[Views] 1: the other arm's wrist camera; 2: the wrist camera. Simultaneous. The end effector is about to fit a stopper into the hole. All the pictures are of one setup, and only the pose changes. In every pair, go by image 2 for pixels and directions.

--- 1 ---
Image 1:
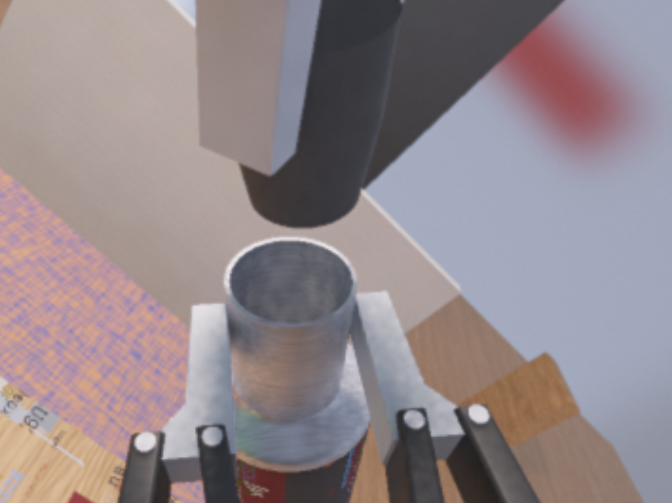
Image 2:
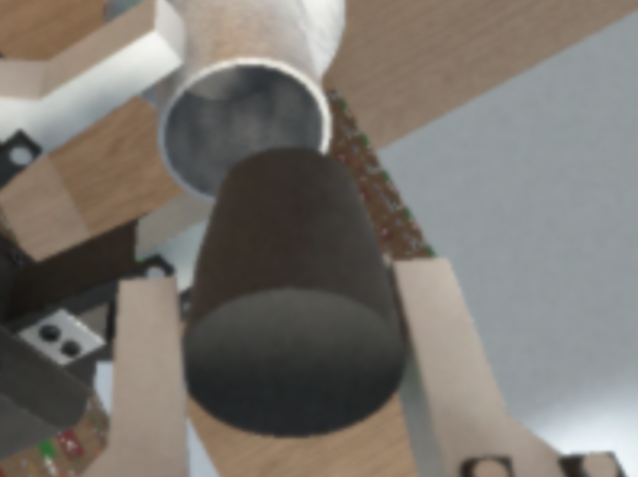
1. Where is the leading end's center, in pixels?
(287, 206)
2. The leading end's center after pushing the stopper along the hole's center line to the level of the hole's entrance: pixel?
(272, 134)
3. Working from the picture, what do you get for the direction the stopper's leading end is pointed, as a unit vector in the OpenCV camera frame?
[0.05, -0.72, 0.70]

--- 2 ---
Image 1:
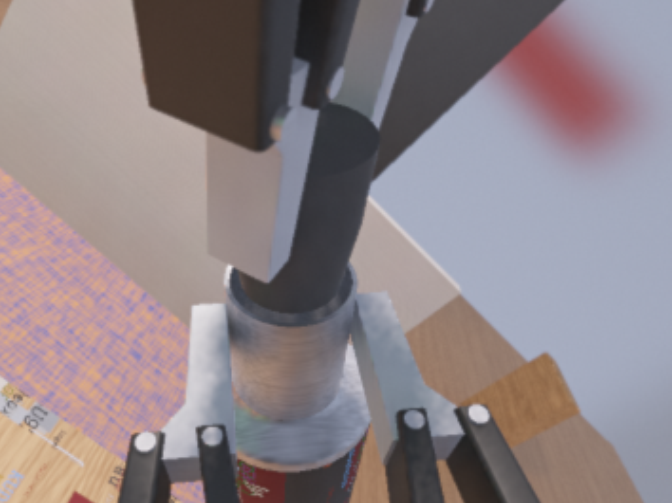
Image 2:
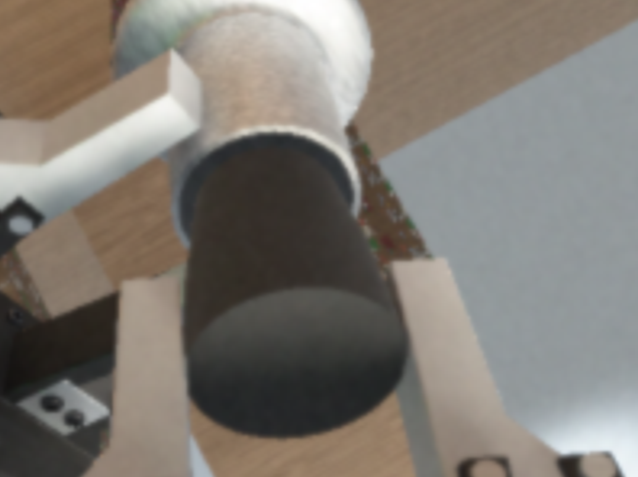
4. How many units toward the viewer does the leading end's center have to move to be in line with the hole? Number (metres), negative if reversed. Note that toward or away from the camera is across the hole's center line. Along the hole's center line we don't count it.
0.0000
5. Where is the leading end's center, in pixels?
(266, 207)
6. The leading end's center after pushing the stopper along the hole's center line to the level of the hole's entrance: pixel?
(266, 207)
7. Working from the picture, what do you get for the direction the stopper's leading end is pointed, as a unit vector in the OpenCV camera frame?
[-0.07, -0.71, 0.70]
